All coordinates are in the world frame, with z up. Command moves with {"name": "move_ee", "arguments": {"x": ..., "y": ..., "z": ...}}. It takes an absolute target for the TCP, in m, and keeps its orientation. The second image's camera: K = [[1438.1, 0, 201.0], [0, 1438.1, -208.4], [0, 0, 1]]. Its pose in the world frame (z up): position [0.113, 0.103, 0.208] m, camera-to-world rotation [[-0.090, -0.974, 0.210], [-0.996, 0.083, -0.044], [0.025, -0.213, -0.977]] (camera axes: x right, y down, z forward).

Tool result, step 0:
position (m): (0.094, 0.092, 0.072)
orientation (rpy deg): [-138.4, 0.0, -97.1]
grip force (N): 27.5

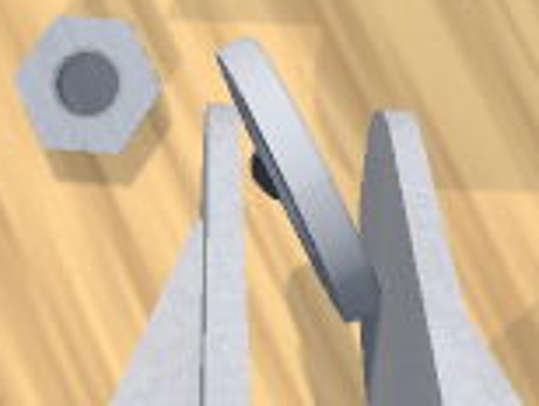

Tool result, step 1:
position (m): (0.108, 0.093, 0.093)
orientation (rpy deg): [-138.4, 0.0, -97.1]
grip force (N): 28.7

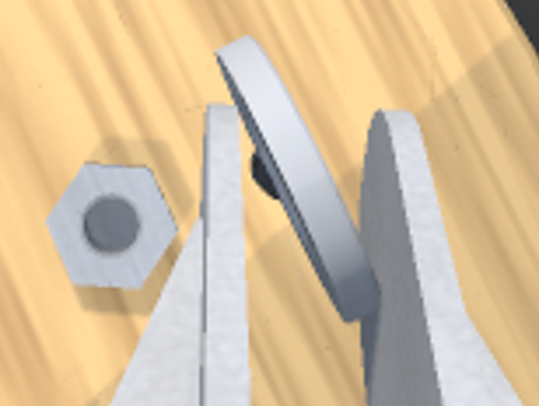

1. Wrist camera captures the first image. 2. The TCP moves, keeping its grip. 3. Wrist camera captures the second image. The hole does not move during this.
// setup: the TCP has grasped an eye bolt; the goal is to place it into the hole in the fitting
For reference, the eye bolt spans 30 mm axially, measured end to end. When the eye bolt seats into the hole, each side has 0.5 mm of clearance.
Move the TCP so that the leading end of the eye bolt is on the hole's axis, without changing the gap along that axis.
{"name": "move_ee", "arguments": {"x": 0.102, "y": 0.109, "z": 0.093}}
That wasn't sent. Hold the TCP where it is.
{"name": "move_ee", "arguments": {"x": 0.108, "y": 0.093, "z": 0.093}}
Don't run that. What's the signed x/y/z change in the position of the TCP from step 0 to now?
(0.014, 0.001, 0.021)
